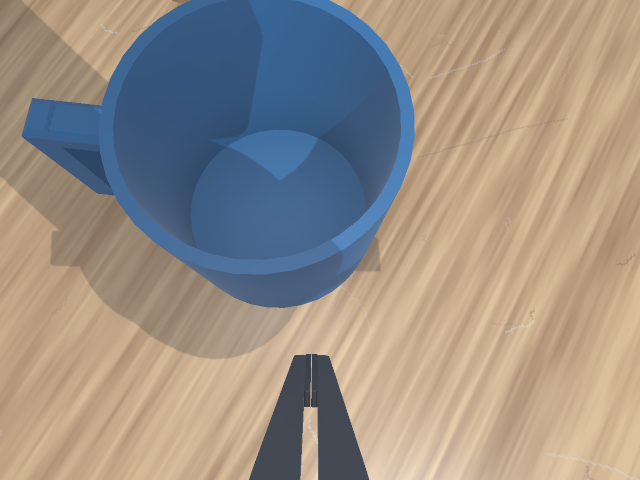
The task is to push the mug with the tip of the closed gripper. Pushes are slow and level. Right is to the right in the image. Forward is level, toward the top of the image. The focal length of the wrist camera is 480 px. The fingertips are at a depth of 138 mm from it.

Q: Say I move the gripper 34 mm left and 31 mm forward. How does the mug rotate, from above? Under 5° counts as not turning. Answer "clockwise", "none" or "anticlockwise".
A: clockwise

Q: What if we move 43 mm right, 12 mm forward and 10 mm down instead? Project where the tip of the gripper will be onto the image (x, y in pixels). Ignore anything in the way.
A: (447, 322)

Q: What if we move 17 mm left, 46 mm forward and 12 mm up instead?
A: (253, 195)
